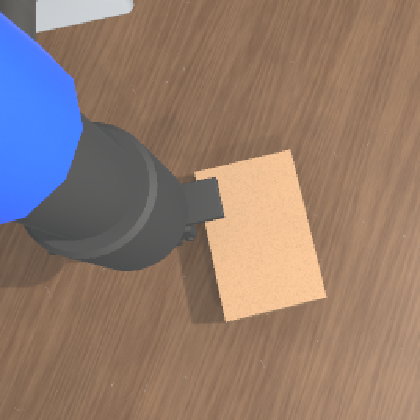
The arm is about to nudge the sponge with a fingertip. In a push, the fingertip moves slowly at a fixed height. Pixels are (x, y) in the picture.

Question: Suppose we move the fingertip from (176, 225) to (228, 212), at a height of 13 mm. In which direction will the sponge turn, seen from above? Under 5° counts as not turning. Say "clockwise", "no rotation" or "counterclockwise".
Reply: clockwise

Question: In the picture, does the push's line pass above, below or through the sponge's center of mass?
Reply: Above it

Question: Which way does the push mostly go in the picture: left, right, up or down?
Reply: right
